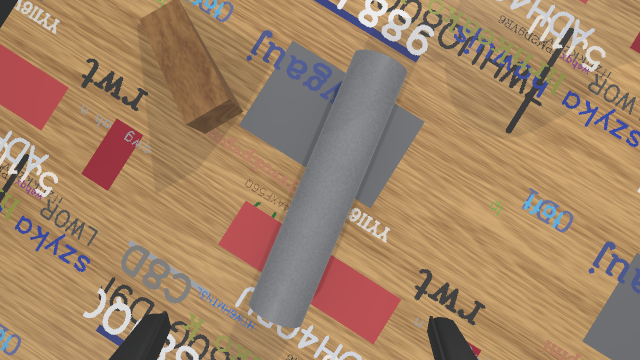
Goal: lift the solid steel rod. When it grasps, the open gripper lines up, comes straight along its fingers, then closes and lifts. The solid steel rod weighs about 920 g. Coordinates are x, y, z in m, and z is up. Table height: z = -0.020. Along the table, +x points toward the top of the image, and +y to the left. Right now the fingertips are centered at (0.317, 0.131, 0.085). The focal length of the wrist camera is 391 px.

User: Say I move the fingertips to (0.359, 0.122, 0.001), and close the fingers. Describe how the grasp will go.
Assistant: It slips out of the fingers as they lift.
